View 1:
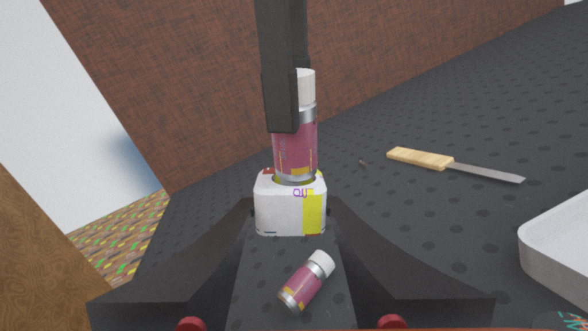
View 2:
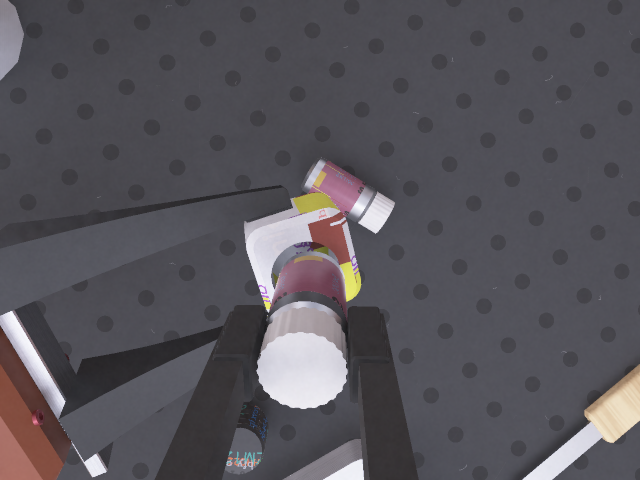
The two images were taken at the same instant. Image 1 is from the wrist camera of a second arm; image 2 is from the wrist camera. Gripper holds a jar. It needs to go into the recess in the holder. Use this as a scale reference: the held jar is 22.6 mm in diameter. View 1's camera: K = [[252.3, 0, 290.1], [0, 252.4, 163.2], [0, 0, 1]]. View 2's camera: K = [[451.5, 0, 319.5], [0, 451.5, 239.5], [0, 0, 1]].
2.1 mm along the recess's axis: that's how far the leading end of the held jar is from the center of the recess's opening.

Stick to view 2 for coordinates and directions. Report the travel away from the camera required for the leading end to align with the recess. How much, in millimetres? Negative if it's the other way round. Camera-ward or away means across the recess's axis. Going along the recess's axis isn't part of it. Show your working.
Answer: View 2: leading end at [312, 279], recess at [306, 274]
View 1: leading end at [296, 172], recess at [293, 177]
Let g be the gap along the axis, d the offset away from view 2's camera, and s the offset to the right in view 2
s ≈ 1.2 mm
In view 2 it looks 2.4 mm out along the axis: 0.43 g + 0.9 d - 0.01 s = 2.4
In view 1 it looks 2.5 mm out along the axis: 0.93 g + 0.04 d + 0.37 s = 2.5
Solving: g = 2.1 mm, d = 1.7 mm
=> -1.7
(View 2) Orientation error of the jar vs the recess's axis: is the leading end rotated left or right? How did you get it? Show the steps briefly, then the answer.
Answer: Leading end at [312, 279]
50 mm back along its center line: [302, 366]
If it were straight, that would be at [347, 365]
The difference has a component of 41.9 px left
At about 4.17 px/mm, that's 41.9 / 4.17 = 10.0 mm
Its tail end leans asin(10.0 / 50) = 12° that way, so its leading end points right
=> Right
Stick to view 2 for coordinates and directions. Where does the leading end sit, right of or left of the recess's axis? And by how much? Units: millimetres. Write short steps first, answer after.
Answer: Leading end at [312, 279], recess at [306, 274]
Gap along the axis ≈ 2.1 mm
Pushed straight in, it lands at [310, 277]
Its miss has a component of 3.4 px right
Scale that way ≈ 2.88 px/mm
Offset = 3.4 / 2.88 = 1.2 mm
=> Right, 1.2 mm
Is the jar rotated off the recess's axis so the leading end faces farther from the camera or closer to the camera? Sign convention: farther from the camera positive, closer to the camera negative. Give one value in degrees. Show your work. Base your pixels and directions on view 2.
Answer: Leading end at [312, 279]
50 mm back along its center line: [302, 366]
If it were straight, that would be at [347, 365]
The difference has a component of 13.0 px closer to the camera
At about 3.44 px/mm, that's 13.0 / 3.44 = 3.8 mm
Its tail end leans asin(3.8 / 50) = 4° that way, so its leading end points farther from the camera
=> +4
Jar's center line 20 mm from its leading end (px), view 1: [294, 139]
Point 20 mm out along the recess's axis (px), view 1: [293, 141]
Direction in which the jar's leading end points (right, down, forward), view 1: [0.06, 0.86, 0.51]
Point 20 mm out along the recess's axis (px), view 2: [316, 300]
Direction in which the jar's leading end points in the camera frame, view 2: [0.03, -0.33, 0.94]
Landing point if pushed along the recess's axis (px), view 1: [296, 176]
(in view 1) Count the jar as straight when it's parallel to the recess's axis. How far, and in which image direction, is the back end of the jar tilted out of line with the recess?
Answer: 3° to the left
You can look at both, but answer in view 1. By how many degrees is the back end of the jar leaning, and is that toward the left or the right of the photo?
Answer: 3°, toward the left.
